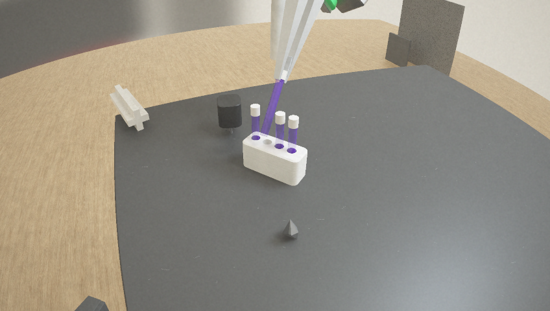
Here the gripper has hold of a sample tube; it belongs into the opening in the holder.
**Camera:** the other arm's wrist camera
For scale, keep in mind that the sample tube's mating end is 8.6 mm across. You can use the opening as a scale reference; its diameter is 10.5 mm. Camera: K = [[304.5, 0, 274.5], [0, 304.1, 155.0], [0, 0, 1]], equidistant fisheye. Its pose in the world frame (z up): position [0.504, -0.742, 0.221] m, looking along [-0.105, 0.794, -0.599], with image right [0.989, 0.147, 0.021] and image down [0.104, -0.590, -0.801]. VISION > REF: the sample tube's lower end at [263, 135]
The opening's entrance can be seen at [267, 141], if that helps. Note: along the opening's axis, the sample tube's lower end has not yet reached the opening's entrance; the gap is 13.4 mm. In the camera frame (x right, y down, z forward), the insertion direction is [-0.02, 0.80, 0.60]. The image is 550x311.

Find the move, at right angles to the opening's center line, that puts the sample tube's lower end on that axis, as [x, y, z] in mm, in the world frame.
[2.5, 8.6, 0.0]
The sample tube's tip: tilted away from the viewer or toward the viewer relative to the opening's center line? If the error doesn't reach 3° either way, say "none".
toward
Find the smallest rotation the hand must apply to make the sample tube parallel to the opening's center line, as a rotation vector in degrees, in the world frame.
[32, -11, 0]
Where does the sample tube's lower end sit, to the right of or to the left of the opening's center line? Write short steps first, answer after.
Tip at [263, 135], opening at [267, 141]
Gap along the axis ≈ 13.4 mm
Pushed straight in, it lands at [263, 146]
Its miss has a component of 3.5 px to the left
Scale that way ≈ 0.91 px/mm
Offset = 3.5 / 0.91 = 3.8 mm
So: left
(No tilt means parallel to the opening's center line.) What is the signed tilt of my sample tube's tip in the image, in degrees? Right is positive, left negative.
-16°
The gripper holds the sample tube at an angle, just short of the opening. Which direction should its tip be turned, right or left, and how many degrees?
Right, 16 degrees
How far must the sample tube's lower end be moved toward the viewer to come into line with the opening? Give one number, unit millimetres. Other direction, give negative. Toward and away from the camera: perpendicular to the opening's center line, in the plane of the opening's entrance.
-8.0
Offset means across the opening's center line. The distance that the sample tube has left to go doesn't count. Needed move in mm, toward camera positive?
-8.0 mm
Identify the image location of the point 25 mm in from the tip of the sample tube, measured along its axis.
[270, 113]
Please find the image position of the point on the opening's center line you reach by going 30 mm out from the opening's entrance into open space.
[267, 118]
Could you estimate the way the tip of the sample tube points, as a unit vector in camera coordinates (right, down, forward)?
[-0.28, 0.96, 0.09]
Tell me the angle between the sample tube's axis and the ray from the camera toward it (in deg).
88
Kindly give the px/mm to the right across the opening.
0.9
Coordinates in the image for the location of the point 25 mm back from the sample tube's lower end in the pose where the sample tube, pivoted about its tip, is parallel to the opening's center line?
[263, 115]
